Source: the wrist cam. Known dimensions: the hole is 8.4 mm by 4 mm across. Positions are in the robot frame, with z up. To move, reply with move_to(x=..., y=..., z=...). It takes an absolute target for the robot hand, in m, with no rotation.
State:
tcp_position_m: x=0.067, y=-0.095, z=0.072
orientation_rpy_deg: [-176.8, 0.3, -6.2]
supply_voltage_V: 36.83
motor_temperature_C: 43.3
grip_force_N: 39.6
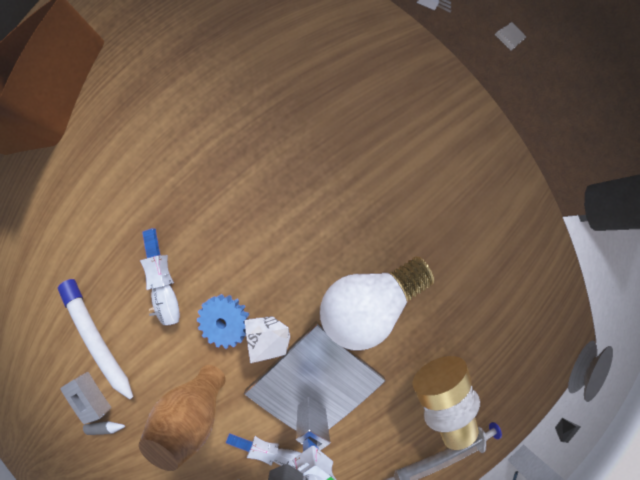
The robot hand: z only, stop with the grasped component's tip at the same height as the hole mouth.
move_to(x=0.067, y=-0.095, z=0.071)
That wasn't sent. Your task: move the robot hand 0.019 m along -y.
move_to(x=0.067, y=-0.114, z=0.072)
